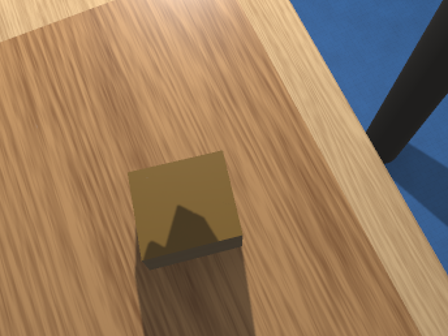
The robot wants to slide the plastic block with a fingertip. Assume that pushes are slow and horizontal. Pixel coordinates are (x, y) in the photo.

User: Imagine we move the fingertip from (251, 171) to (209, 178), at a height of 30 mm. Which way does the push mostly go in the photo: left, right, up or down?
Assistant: left

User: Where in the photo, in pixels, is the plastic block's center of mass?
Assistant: (186, 210)

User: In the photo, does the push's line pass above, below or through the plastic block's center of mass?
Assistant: Above it

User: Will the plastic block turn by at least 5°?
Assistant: Yes.
